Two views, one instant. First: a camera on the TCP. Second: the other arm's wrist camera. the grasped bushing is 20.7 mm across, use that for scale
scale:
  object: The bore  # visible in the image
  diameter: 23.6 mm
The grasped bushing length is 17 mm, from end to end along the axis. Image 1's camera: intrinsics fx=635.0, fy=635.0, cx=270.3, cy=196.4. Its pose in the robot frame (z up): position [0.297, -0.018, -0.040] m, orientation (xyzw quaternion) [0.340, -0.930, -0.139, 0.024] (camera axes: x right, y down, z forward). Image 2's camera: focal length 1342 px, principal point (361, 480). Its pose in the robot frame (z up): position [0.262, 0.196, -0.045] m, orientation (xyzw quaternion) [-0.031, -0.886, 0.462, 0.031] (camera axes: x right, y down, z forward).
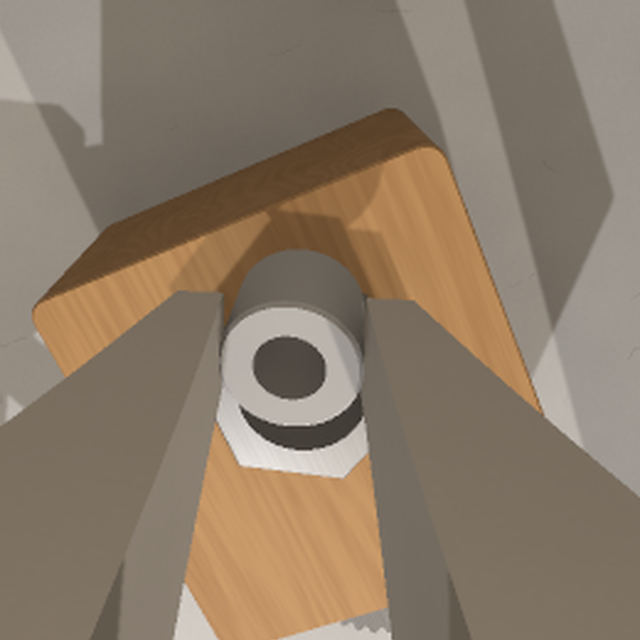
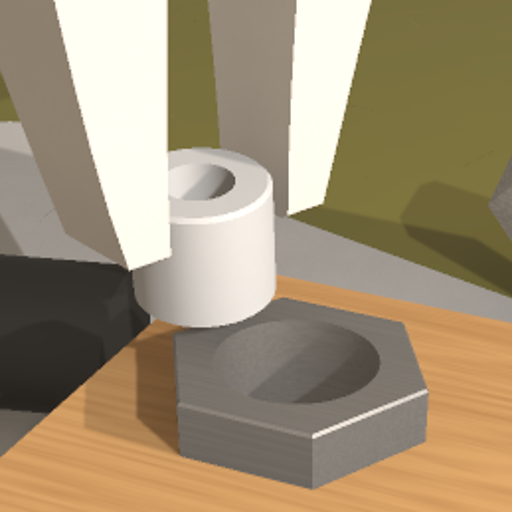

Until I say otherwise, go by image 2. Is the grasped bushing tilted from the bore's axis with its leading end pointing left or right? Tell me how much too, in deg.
1° right
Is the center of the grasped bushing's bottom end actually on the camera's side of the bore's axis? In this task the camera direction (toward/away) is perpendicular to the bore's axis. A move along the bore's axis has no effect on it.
no
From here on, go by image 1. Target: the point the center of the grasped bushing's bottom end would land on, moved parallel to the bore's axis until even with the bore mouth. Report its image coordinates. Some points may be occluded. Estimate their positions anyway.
(300, 295)
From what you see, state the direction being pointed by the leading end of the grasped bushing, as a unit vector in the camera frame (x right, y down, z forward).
[0.14, -0.34, 0.93]
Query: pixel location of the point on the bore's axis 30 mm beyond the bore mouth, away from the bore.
(302, 523)
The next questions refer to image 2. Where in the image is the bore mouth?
(296, 360)
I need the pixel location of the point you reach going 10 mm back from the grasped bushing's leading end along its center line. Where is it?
(201, 226)
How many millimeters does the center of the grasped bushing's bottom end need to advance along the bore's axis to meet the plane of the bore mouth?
4 mm
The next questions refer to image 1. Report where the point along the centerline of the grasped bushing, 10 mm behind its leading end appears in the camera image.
(294, 340)
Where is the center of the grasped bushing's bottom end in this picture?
(300, 306)
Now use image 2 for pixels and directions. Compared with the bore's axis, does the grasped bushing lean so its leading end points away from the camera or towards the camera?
away
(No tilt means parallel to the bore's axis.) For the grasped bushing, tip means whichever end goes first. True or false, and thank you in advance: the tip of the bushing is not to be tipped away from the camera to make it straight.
True
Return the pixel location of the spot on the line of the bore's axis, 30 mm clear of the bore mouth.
(296, 154)
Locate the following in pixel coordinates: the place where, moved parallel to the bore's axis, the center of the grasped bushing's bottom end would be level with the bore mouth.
(206, 313)
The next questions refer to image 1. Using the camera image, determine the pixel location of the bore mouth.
(302, 394)
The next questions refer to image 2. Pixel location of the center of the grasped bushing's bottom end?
(205, 286)
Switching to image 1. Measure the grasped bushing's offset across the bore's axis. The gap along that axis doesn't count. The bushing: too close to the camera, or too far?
Too close
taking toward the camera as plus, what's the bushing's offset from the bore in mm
+19 mm
